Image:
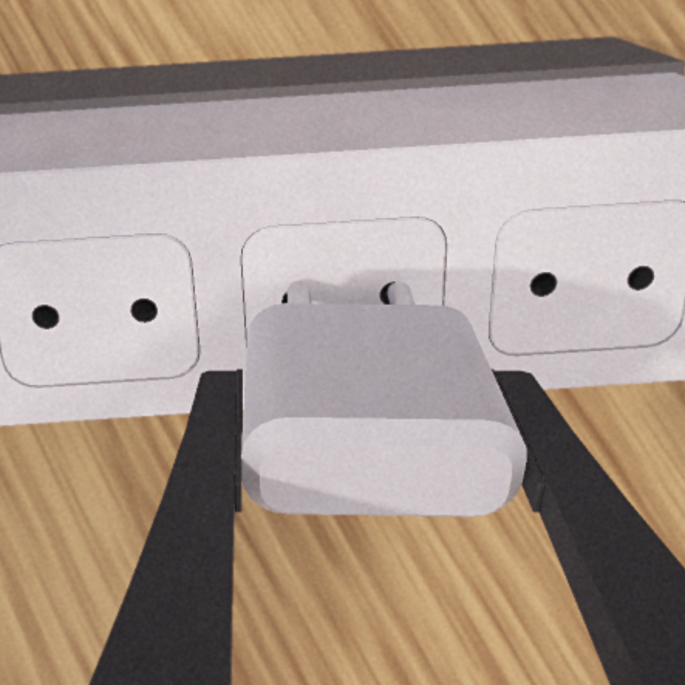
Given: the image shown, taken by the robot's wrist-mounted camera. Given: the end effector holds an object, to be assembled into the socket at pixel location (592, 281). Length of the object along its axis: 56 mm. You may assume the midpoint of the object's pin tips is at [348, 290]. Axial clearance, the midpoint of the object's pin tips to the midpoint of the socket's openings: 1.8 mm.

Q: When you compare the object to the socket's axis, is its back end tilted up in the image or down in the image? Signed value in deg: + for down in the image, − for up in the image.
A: 1

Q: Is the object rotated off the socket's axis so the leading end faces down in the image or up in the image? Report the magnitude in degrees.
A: Up, 1 degree

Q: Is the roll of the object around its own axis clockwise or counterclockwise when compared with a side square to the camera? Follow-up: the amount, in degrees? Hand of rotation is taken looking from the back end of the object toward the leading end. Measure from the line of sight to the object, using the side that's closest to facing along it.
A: Clockwise, 13 degrees

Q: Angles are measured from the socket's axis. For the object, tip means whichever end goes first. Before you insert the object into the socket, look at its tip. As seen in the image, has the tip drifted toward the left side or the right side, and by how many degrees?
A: The right side, 4 degrees

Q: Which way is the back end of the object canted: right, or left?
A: It's canted left.

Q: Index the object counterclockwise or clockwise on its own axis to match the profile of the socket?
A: Counterclockwise
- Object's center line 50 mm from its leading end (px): [379, 453]
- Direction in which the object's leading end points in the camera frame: [0.02, -0.45, 0.89]
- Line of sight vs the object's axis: 27 degrees
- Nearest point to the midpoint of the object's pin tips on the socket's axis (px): [596, 285]
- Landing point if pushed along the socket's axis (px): [347, 286]
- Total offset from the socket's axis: 0.048 m
